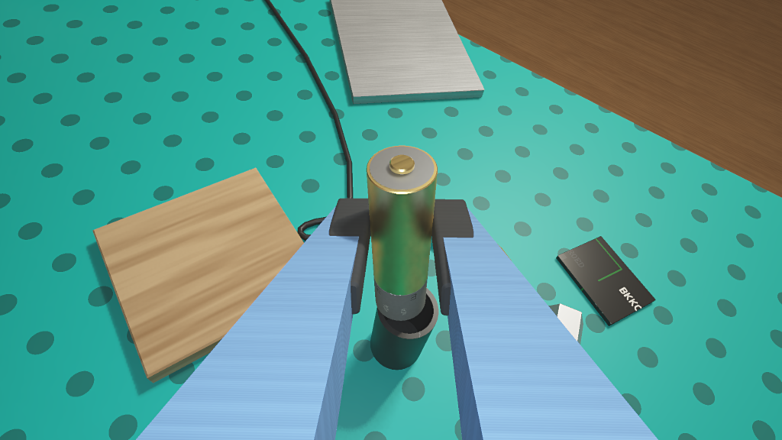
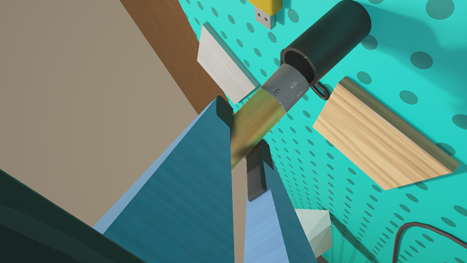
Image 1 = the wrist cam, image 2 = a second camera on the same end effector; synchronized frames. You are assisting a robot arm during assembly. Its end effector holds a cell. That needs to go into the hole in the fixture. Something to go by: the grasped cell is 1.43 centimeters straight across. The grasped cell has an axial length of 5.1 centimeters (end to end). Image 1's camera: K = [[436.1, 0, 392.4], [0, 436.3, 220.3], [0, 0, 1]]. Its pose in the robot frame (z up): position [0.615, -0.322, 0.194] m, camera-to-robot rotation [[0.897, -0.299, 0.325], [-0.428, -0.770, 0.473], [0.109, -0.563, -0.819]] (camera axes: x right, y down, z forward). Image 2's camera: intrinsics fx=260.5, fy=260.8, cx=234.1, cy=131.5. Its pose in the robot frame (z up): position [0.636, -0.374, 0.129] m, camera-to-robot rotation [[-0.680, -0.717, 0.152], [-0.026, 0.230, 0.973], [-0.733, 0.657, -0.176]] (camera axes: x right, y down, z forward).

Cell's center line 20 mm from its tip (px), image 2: (260, 113)
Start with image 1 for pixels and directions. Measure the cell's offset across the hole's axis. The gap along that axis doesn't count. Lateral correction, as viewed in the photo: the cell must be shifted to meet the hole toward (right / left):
Right
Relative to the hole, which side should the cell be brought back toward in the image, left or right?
Right
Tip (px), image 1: (400, 298)
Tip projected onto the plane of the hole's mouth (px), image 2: (299, 73)
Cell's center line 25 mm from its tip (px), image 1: (401, 244)
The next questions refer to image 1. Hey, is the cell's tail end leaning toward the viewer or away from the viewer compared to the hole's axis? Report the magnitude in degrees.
5° away
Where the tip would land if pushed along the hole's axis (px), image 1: (399, 301)
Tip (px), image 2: (295, 76)
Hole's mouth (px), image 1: (408, 308)
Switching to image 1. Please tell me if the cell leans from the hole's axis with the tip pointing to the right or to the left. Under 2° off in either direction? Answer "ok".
Right
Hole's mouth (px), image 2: (298, 67)
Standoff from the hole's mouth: 0.002 m
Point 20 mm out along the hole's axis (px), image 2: (261, 100)
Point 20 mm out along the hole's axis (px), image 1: (419, 276)
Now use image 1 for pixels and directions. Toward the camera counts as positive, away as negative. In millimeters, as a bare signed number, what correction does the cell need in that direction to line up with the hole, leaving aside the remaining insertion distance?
1
